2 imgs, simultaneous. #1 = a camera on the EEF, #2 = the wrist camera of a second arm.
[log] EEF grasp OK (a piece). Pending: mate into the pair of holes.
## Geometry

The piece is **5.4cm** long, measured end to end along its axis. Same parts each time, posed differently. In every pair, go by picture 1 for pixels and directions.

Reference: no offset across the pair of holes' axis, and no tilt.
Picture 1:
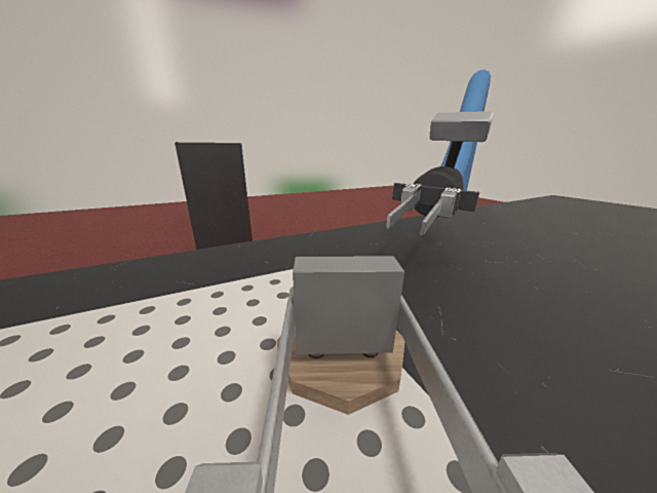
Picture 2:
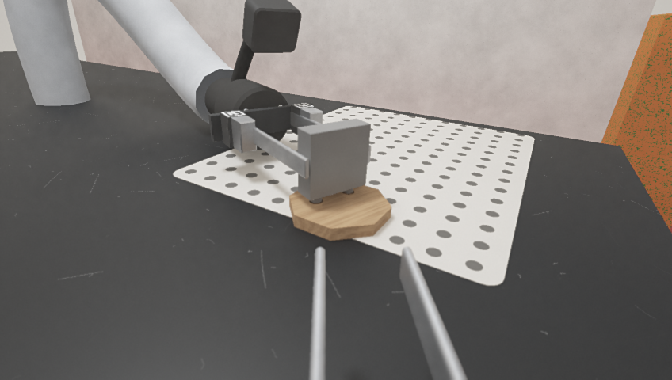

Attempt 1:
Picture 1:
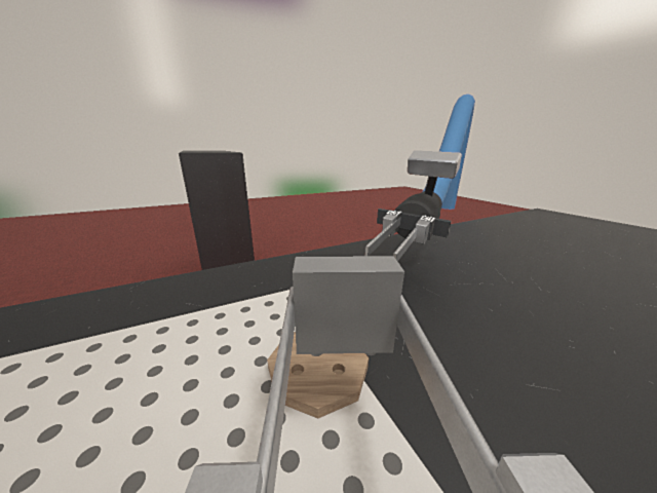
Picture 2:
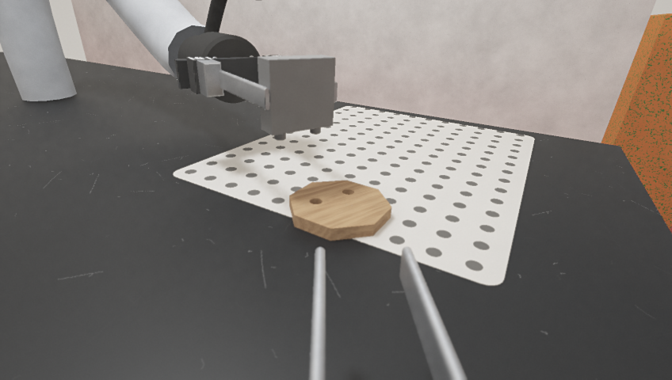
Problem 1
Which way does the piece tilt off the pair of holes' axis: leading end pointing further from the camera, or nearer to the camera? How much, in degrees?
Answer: 0 degrees
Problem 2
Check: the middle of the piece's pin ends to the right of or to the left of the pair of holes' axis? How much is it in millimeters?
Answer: 15 mm right
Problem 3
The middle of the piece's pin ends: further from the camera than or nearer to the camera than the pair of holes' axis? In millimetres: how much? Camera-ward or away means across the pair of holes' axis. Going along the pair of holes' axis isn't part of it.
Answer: 25 mm nearer
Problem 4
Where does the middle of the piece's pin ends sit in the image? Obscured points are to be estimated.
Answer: (343, 351)
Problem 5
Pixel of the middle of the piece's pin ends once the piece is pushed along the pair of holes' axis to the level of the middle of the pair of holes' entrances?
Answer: (340, 403)
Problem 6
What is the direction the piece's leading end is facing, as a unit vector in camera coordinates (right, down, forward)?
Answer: [-0.01, 0.93, 0.37]
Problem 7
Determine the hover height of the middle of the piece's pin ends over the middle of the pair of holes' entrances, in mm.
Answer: 42

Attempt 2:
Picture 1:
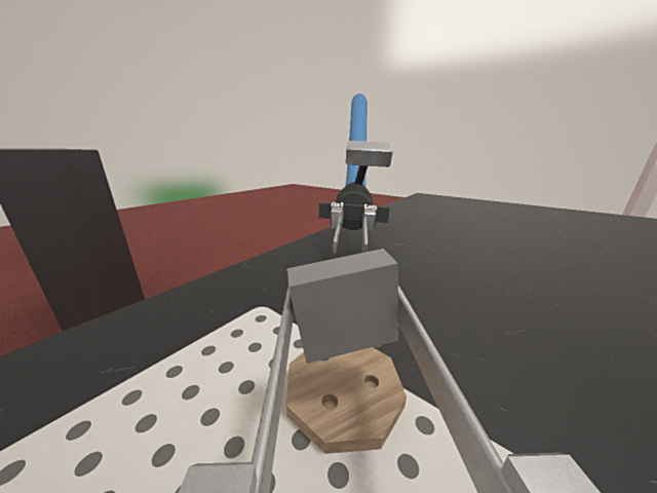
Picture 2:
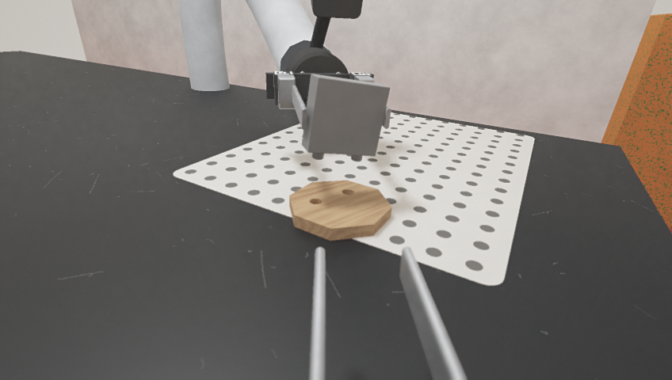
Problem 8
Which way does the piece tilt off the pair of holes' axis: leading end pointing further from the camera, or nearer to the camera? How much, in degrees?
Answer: 4 degrees further
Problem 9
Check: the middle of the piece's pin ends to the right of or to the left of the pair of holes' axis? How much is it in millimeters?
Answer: 2 mm left
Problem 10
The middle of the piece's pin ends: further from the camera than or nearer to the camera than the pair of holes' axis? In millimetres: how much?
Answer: 2 mm further
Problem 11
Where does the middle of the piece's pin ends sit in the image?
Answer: (350, 349)
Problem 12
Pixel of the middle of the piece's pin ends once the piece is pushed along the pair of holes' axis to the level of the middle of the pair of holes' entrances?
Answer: (348, 387)
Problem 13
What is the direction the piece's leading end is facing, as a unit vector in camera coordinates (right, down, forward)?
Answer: [0.13, 0.90, 0.42]
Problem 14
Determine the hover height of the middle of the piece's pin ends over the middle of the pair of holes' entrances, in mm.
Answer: 30
